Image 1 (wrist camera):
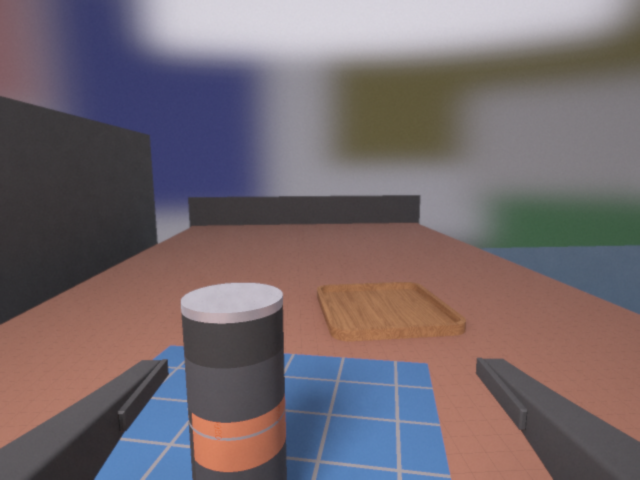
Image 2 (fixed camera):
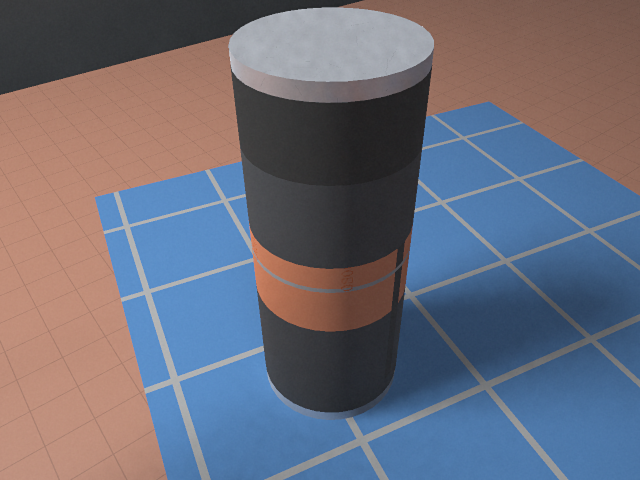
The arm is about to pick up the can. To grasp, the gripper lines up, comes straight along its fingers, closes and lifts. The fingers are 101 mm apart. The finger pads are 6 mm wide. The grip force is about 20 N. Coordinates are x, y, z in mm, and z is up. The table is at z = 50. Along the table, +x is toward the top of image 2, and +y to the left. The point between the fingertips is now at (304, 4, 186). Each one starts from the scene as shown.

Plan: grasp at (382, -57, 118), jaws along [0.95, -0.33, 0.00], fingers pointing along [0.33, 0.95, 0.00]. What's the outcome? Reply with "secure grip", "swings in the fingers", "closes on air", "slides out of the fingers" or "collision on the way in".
slides out of the fingers

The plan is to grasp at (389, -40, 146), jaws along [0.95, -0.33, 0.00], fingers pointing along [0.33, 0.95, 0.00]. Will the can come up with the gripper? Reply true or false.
true

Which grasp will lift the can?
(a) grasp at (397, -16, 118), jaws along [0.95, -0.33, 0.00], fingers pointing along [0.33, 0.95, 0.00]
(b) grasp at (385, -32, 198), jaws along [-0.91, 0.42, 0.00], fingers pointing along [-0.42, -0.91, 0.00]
(a)

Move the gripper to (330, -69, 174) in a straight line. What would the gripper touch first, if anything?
The can

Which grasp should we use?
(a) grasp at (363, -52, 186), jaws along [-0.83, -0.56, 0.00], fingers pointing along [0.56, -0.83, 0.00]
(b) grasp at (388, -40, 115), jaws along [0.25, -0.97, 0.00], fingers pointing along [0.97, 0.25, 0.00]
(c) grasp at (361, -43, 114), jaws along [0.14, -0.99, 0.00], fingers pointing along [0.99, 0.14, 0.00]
(b)

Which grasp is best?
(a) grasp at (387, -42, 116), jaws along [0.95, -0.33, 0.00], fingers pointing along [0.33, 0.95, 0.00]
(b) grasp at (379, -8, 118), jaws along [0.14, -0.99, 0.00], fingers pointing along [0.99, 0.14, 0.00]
(a)

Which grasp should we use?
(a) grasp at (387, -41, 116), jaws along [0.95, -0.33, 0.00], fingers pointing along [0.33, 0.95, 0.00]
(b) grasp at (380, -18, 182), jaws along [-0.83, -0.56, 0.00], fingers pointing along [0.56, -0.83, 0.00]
(a)

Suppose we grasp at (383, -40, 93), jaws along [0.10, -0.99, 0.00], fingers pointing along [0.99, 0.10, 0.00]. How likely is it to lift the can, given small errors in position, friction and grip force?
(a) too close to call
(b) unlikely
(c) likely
a
